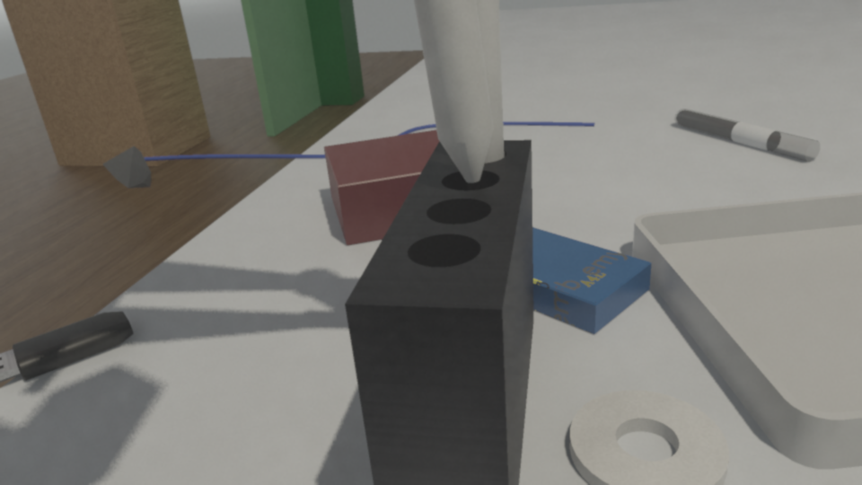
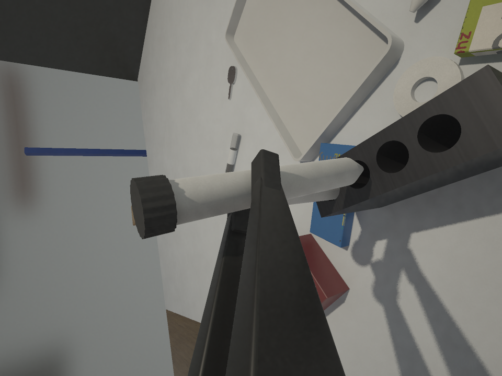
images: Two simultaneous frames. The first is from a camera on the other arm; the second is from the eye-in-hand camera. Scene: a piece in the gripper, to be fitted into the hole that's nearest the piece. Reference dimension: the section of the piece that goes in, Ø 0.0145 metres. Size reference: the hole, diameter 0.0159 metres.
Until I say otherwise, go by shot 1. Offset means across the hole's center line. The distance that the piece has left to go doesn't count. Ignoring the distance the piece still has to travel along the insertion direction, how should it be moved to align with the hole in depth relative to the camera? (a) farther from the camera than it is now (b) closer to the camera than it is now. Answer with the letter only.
a
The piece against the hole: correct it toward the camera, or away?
away
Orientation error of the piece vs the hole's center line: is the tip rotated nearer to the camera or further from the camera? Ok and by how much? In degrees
Nearer, 1°
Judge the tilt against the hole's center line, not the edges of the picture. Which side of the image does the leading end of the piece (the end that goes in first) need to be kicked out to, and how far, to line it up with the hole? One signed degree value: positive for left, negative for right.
6°
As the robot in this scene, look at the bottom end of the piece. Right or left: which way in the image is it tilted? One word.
right
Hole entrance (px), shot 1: (470, 179)
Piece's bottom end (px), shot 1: (473, 180)
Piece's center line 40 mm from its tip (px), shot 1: (448, 24)
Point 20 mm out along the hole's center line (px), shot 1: (466, 107)
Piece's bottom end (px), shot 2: (360, 169)
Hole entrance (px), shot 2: (356, 174)
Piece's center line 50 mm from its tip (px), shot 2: (293, 180)
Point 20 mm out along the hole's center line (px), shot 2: (332, 175)
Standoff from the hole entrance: 1.5 mm
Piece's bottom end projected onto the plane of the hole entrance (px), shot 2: (362, 168)
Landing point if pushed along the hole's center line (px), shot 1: (473, 185)
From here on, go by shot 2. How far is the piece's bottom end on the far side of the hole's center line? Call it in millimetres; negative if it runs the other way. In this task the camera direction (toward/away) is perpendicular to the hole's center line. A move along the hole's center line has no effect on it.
-3.5
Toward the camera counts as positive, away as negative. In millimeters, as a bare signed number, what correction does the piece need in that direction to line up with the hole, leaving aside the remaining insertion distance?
-3.5
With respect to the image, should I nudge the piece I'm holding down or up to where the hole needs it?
down
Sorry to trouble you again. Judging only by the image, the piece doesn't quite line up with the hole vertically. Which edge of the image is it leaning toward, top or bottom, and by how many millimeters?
Top, 3.0 mm
